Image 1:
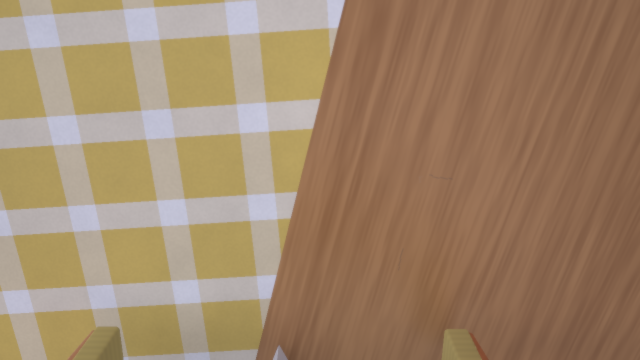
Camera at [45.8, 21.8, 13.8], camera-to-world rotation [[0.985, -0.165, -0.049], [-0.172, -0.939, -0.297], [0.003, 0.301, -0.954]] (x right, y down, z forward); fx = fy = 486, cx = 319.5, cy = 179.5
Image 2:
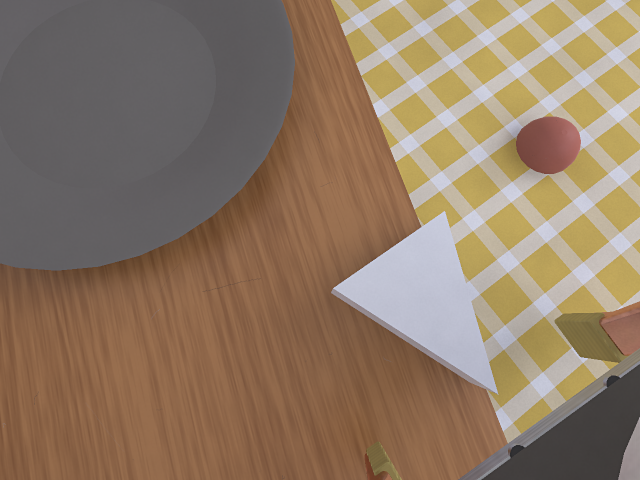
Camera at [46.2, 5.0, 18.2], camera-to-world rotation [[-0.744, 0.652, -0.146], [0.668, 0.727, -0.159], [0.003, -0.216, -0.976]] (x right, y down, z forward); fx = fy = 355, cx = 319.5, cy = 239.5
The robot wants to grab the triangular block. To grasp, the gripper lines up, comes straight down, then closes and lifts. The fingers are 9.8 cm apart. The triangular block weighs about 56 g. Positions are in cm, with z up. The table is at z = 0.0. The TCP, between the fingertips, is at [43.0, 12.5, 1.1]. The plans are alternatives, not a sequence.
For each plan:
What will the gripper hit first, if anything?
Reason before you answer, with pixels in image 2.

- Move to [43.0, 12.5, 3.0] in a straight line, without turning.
Path of the gripper's tip: [481, 398] to [503, 408]
Height above the table: 1.1 cm to 3.0 cm
Nothing is in the way.
Answer: Nothing

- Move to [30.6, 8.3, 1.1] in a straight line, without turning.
Path of the gripper's tip: [481, 398] to [584, 162]
Height above the table: 1.1 cm to 1.1 cm
After 4.5 cm, a finger hits the triangular block at [435, 353].
Answer: The triangular block
